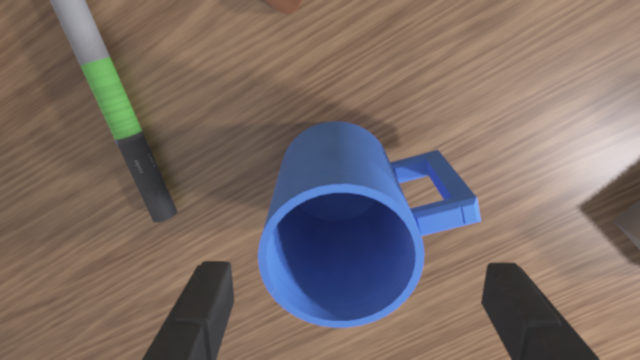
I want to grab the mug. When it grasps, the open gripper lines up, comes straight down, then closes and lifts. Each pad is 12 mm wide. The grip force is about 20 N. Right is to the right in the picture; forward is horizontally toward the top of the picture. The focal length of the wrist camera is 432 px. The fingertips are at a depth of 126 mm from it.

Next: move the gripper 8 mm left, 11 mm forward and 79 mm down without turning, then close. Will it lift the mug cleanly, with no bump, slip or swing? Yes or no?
No
